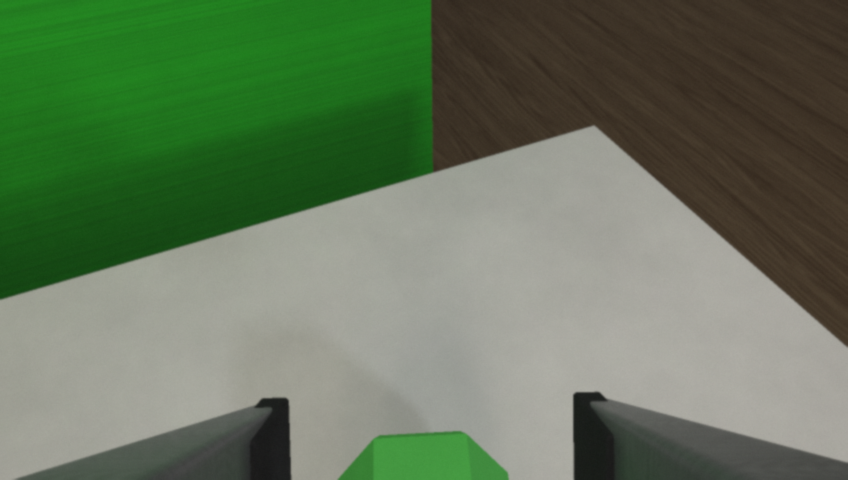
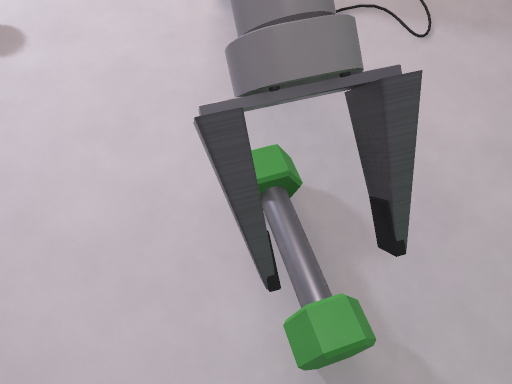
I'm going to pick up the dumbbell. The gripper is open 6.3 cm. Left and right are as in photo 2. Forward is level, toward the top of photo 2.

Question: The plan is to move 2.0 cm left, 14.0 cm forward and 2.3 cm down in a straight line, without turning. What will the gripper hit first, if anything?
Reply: Nothing
